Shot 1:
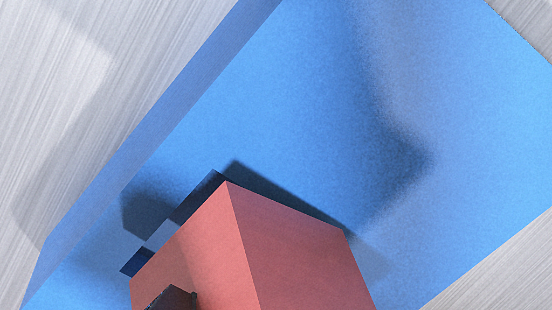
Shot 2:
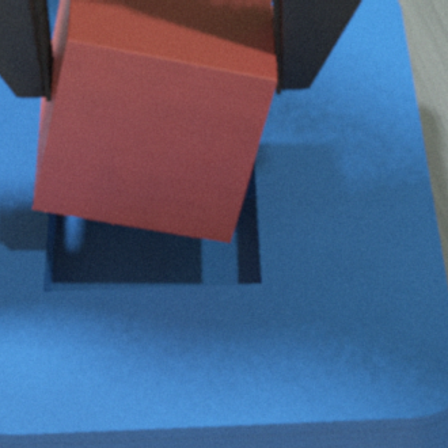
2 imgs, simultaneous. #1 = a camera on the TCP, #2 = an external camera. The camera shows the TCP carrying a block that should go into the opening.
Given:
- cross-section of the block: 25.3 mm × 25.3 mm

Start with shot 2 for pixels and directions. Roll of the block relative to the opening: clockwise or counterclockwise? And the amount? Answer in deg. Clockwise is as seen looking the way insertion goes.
0 degrees
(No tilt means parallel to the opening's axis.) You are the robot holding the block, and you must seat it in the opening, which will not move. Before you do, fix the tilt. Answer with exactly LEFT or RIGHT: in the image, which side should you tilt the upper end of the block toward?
LEFT
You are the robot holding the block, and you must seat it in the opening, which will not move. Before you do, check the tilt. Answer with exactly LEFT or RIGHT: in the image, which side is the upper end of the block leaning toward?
RIGHT
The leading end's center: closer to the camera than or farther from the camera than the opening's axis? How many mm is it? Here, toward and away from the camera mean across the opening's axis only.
5.5 mm farther
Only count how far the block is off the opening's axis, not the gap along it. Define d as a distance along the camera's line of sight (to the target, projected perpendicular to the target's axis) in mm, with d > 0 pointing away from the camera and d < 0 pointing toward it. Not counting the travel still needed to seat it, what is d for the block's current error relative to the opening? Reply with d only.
5.5
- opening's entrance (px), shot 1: x=228, y=258
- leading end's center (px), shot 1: x=237, y=253
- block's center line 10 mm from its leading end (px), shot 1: x=251, y=305
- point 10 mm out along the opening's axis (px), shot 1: x=229, y=301
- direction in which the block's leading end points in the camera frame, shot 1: [-0.24, -0.67, 0.70]
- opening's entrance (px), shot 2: x=153, y=222
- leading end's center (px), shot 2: x=133, y=167
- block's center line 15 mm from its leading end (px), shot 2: x=156, y=73
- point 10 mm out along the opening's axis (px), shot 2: x=148, y=159
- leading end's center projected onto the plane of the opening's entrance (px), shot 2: x=136, y=198
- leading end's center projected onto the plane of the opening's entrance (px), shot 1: x=237, y=234
